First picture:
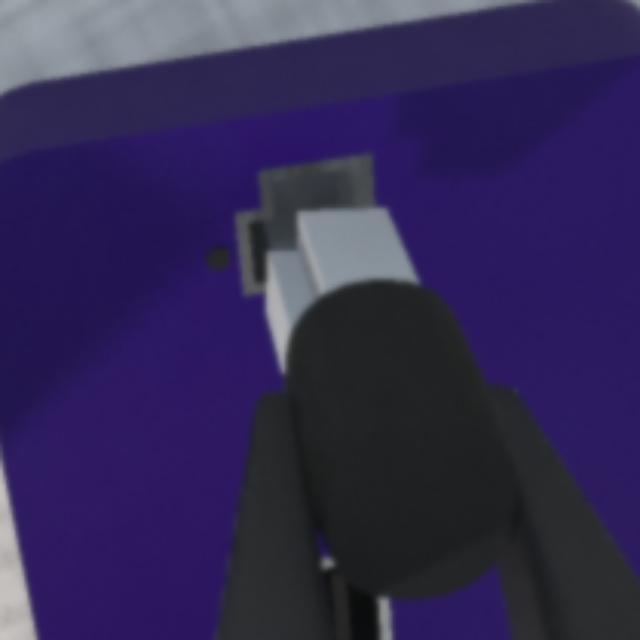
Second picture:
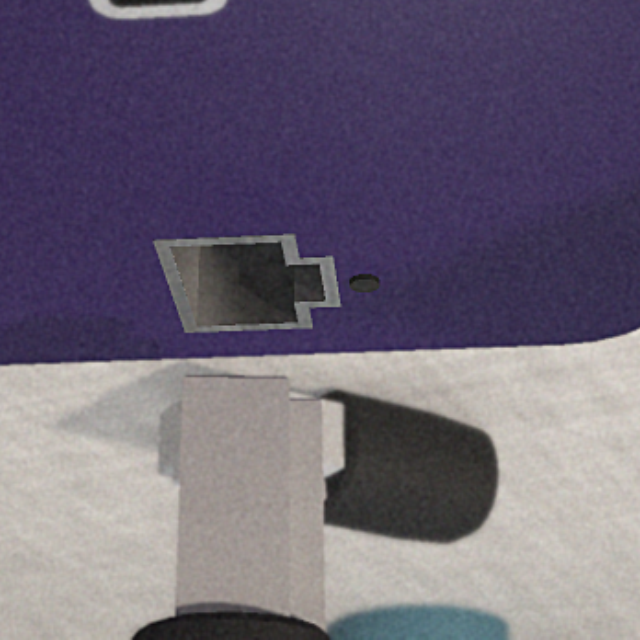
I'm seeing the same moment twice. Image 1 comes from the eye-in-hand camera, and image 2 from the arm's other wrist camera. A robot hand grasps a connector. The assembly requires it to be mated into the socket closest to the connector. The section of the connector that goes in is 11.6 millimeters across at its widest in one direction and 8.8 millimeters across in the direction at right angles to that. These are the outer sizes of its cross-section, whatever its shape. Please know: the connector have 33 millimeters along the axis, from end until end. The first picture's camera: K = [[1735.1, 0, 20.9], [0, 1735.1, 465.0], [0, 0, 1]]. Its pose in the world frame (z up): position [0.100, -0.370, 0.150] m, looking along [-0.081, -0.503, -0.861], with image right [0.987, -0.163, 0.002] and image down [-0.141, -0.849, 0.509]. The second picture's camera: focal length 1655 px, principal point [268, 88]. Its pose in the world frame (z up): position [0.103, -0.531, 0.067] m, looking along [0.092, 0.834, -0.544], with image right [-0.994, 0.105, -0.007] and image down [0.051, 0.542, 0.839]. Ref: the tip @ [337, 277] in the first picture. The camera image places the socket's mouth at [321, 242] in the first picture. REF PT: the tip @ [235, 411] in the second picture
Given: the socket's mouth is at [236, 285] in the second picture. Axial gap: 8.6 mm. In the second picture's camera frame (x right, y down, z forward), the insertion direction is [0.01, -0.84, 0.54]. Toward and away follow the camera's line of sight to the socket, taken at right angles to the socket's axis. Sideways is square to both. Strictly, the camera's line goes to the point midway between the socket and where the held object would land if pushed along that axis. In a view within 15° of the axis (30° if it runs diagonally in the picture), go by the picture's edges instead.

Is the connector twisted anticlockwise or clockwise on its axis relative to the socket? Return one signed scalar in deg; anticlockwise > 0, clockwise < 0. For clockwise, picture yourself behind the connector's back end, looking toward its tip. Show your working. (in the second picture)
Across its tip, its midline runs from [167, 410] to [303, 411]
Matched to the socket, that would run from [168, 413] to [303, 408]
So it's rolled about 7° clockwise
Final answer: -7
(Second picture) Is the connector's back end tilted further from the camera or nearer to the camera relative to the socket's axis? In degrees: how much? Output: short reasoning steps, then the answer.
If it were straight, the connector would be seen about 68° from end-on
It's seen about 67° from end-on
Its back end leans 68 - 67 = 1° nearer to the camera, so its tip points further from the camera
Final answer: Nearer, 1°
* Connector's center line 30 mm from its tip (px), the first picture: [410, 482]
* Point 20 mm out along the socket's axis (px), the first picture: [362, 352]
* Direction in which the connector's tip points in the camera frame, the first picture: [0.00, -0.53, 0.85]
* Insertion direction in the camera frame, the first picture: [0.00, -0.51, 0.86]
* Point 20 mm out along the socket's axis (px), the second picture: [231, 582]
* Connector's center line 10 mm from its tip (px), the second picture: [233, 563]
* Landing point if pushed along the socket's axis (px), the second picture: [237, 290]
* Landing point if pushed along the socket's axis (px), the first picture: [320, 233]
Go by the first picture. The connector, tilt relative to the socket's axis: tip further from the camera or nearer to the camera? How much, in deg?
Nearer, 1°
